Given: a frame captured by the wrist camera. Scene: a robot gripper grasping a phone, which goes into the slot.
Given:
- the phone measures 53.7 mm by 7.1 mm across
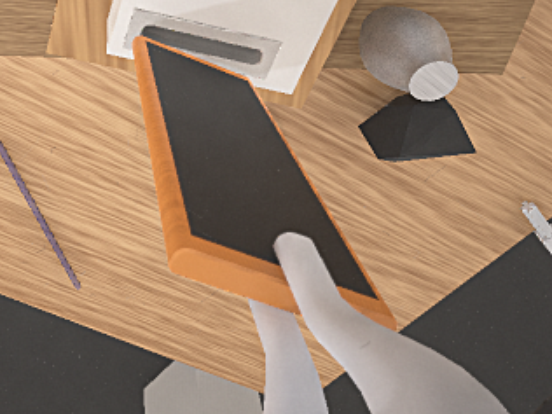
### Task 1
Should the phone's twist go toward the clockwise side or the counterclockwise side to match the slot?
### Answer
counterclockwise
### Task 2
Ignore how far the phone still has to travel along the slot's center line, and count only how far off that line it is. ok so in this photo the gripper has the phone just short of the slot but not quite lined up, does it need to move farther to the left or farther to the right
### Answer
farther to the right
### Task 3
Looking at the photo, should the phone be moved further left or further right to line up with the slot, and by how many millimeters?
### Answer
Further right, 6 mm
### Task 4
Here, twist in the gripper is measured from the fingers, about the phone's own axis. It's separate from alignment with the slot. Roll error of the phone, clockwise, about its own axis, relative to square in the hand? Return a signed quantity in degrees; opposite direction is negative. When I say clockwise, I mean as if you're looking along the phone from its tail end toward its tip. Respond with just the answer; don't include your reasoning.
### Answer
1
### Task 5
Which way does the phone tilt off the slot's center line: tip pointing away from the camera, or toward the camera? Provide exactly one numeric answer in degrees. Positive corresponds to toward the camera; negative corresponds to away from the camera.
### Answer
-7
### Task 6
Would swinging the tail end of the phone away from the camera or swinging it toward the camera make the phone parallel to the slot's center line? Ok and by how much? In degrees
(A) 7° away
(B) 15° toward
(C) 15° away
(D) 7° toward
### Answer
A
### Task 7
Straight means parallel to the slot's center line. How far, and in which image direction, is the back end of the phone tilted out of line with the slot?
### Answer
4° to the right
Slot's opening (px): [202, 45]
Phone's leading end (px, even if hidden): [191, 63]
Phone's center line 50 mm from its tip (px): [215, 122]
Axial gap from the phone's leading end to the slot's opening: 12 mm
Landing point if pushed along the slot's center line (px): [188, 49]
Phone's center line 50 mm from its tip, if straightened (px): [209, 139]
